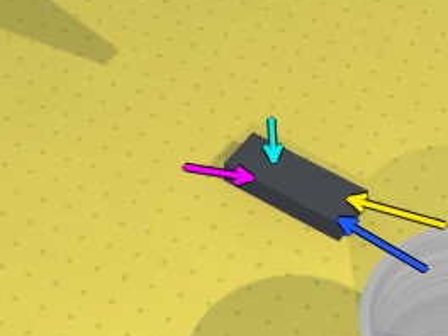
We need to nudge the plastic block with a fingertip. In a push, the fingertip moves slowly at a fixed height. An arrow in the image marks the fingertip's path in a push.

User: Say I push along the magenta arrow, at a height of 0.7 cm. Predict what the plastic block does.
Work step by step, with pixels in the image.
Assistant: The push goes from (186, 167) to (250, 177).
In the image, it goes mostly right.
The center of mass is at (294, 185).
The push's line passes through the center of mass.
Pushing right, through the center of mass, slides it with almost no turn.
Answer: It slides along with almost no turn.
